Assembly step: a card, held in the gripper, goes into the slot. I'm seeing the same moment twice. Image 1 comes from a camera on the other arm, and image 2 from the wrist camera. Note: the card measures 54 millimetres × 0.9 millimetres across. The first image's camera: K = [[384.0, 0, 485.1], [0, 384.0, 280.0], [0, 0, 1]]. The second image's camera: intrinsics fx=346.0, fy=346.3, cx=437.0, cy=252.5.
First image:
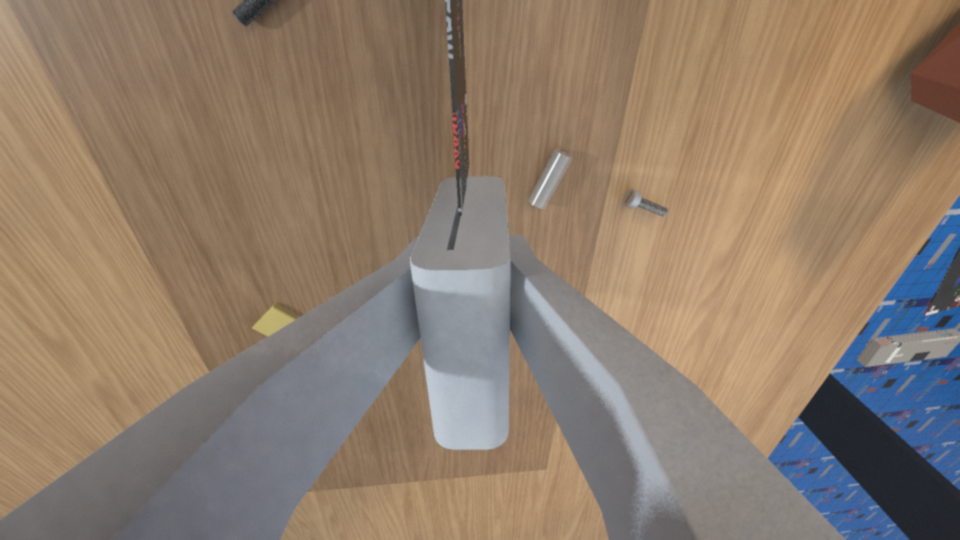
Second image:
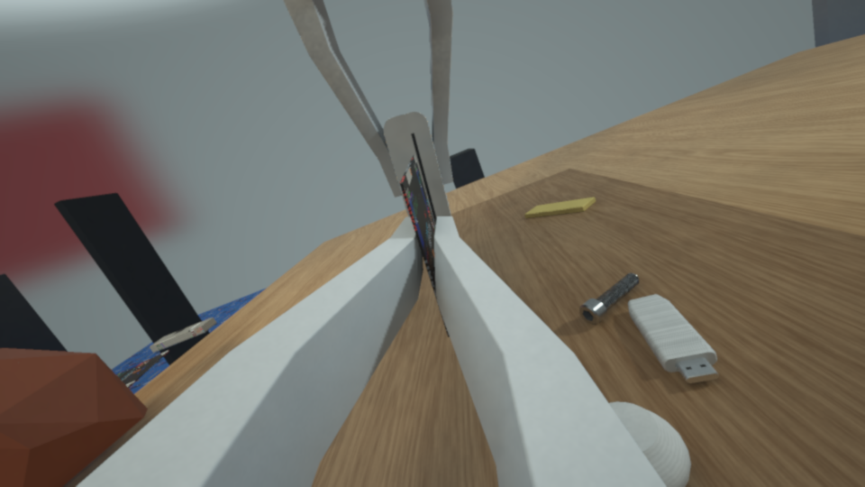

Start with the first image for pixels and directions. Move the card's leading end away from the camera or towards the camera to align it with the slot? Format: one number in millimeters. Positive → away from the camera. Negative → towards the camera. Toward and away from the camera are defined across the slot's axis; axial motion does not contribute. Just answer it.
-10
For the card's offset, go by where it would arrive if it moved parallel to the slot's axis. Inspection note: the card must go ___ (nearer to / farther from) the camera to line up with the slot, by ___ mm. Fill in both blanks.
Nearer to, 10 mm
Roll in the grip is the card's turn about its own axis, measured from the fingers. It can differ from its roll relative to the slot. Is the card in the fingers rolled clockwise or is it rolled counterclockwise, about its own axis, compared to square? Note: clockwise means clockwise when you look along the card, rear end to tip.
counterclockwise
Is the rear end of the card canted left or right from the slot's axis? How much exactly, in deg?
0°
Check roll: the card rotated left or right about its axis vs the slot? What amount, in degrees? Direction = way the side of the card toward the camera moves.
right, 1°
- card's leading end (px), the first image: (464, 185)
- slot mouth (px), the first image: (458, 210)
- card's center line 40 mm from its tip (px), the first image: (457, 38)
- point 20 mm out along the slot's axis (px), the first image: (454, 141)
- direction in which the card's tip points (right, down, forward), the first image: [0.02, 0.86, 0.50]
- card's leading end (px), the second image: (428, 204)
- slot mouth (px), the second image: (426, 184)
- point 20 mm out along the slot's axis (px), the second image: (425, 191)
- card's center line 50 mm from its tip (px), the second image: (427, 232)
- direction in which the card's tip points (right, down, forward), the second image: [-0.02, -0.36, 0.93]
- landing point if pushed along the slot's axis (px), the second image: (428, 202)
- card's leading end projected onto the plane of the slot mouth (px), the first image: (465, 200)
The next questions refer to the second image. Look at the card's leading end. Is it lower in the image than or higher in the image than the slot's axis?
lower
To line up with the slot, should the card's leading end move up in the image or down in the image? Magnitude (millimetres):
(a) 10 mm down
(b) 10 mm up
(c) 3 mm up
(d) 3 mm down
b
